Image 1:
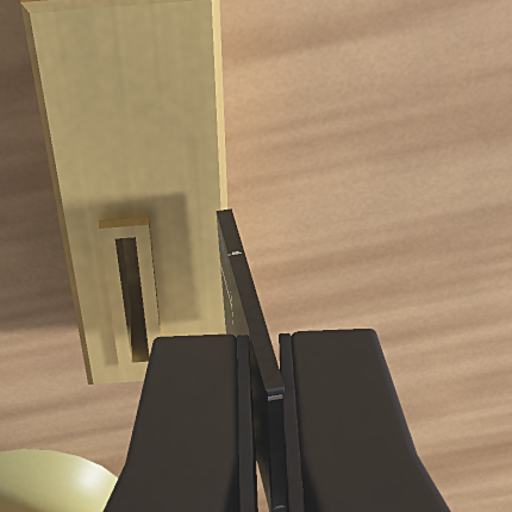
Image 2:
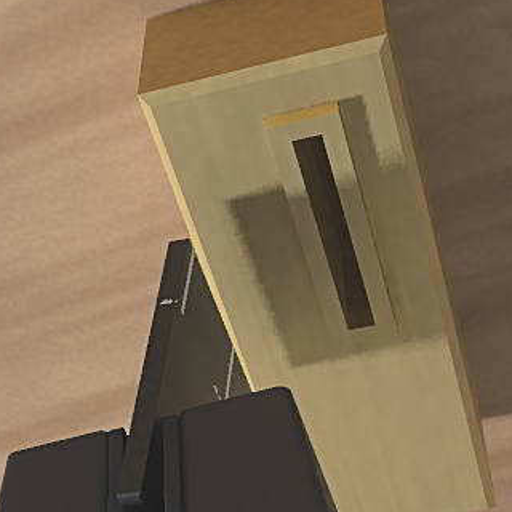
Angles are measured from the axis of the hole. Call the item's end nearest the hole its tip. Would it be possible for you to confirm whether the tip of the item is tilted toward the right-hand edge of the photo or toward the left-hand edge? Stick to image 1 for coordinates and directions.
It is tilted toward the left-hand edge.
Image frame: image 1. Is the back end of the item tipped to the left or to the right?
right
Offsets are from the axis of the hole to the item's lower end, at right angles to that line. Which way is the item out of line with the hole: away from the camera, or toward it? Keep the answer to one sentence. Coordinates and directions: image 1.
It is out of line toward the camera.
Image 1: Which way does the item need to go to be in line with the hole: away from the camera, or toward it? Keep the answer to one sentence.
It needs to go away from the camera.
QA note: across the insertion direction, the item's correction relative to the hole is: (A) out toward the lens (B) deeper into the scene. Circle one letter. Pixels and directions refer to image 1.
B
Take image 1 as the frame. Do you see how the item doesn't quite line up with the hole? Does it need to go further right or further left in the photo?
It needs to go further left.
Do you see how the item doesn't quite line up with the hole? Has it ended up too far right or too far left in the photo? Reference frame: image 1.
It's ended up too far right.
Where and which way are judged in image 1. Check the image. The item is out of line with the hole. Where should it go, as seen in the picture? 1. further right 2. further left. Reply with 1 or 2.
2
